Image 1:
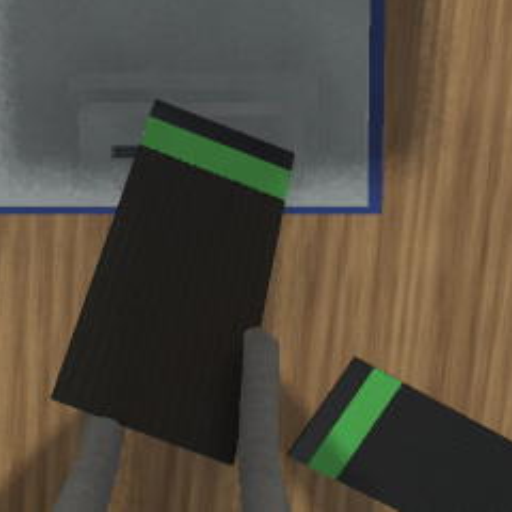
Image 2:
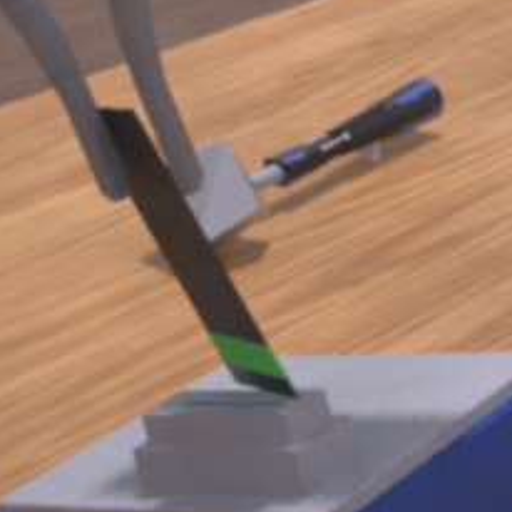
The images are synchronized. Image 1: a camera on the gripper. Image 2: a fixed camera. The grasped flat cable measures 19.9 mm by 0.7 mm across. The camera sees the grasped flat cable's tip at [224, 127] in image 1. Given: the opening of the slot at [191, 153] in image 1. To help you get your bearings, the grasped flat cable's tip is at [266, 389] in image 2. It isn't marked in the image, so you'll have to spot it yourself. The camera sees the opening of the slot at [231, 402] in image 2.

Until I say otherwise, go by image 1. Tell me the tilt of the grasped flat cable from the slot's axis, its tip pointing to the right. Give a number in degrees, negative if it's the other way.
4

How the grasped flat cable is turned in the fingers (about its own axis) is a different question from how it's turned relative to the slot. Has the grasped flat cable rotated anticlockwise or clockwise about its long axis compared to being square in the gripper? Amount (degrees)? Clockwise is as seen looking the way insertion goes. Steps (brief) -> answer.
Across its tip, its midline runs from [155, 100] to [292, 154]
Square in the fingers, that would run from [152, 123] to [297, 132]
So it's rolled about 22° clockwise
So: clockwise, 22°

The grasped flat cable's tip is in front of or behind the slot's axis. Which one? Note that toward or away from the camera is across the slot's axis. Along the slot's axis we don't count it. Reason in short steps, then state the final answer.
Image 1: tip at [224, 127], slot at [191, 153]
Image 2: tip at [266, 389], slot at [231, 402]
Let g be the gap along the axis, d the offset away from image 1's camera, and s the offset to the right in image 1
s ≈ 3.8 mm
In image 1 it looks -4.0 mm out along the axis: 0.38 g + 0.93 d - 0.02 s = -4.0
In image 2 it looks 0.5 mm out along the axis: 0.96 g - 0.17 d - 0.22 s = 0.5
Solving: g = 0.6 mm, d = -4.5 mm
So: in front

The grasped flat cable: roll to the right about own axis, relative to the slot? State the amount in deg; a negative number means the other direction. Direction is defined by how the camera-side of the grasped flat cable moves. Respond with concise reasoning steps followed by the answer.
Across its tip, its midline runs from [155, 100] to [292, 154]
Matched to the slot, that would run from [152, 123] to [297, 131]
So it's rolled about 22° to the right
So: 22

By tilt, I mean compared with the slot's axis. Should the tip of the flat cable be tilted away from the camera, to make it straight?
Yes
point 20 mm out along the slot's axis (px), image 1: [179, 215]
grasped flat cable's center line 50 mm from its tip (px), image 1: [148, 410]
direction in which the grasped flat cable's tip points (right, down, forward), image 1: [0.11, -0.47, 0.87]
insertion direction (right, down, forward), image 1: [0.00, -0.24, 0.97]
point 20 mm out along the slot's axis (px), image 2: [200, 281]
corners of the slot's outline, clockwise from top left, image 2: [179, 404], [185, 400], [285, 400], [279, 404]
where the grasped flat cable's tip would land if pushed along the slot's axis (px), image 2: [267, 393]
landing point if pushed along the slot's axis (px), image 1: [224, 126]
